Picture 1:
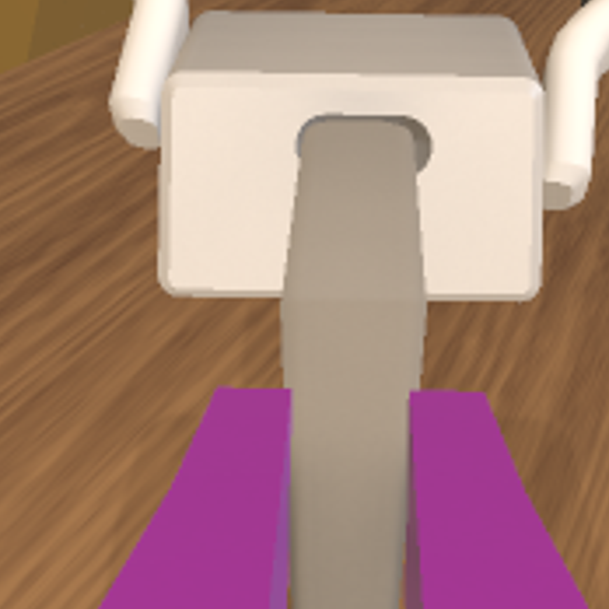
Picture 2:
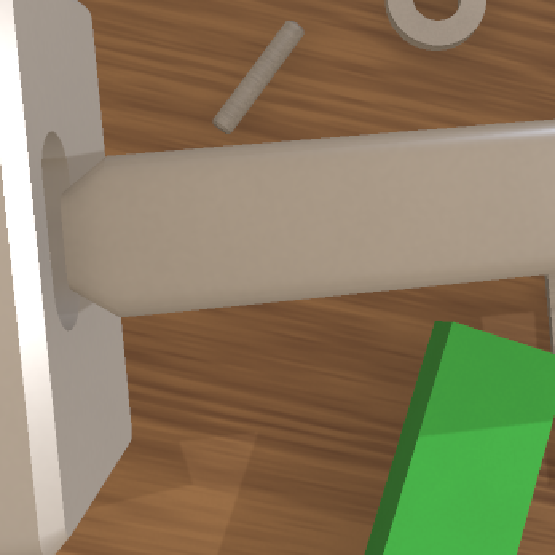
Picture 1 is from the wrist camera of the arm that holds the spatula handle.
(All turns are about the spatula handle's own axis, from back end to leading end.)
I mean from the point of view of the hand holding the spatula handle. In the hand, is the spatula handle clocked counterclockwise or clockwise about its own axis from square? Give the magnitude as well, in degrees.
0 degrees
